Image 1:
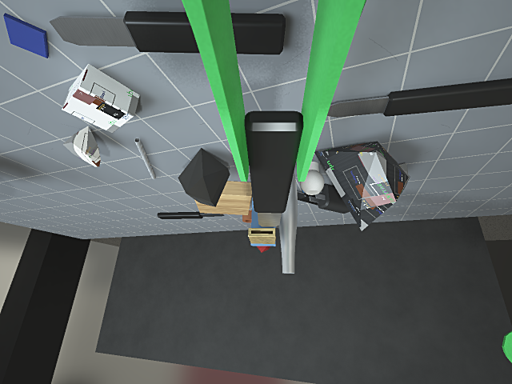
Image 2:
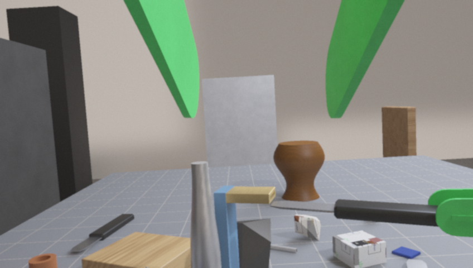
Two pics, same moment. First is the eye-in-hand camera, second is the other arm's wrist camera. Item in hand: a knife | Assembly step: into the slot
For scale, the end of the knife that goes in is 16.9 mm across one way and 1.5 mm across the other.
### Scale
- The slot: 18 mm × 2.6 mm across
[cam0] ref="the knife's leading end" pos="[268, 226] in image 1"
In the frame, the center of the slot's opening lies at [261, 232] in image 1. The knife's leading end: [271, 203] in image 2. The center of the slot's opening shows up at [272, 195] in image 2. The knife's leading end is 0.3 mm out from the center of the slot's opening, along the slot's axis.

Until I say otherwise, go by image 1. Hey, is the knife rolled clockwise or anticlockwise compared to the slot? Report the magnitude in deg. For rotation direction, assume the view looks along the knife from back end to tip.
0°
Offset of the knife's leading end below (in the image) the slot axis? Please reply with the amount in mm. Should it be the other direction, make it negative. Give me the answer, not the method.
-5
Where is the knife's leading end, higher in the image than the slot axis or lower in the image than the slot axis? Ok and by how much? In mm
5 mm higher
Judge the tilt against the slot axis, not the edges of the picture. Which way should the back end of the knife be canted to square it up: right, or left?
It should be canted left.
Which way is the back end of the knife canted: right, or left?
It's canted right.
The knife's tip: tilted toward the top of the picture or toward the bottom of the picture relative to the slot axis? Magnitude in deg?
2° down
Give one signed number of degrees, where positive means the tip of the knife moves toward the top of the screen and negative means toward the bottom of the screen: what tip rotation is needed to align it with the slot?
2
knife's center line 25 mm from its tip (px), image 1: [269, 216]
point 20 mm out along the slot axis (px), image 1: [260, 226]
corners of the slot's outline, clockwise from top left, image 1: [251, 230], [272, 230], [272, 233], [251, 233]
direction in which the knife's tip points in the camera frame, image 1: [0.03, 0.42, 0.91]
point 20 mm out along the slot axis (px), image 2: [300, 195]
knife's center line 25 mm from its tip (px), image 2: [307, 206]
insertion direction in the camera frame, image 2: [-0.96, 0.03, 0.29]
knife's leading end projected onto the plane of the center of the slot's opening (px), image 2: [271, 203]
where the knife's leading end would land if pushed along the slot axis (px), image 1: [268, 226]
